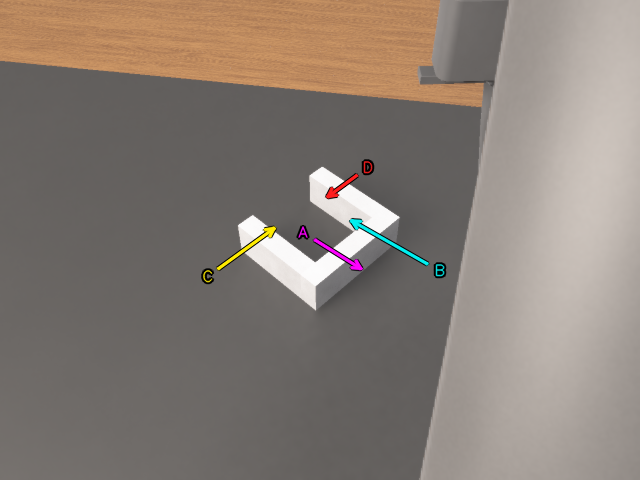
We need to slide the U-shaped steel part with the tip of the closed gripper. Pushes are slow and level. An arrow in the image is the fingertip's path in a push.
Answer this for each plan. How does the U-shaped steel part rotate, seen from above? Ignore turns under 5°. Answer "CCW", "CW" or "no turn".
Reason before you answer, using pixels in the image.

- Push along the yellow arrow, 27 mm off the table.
Center of mass: [327, 240]
Path: [218, 268] to [274, 228]
Looking along the push, its line passes 39 mm left of the center of mass.
Pushing on the left turns it clockwise.
Answer: CW
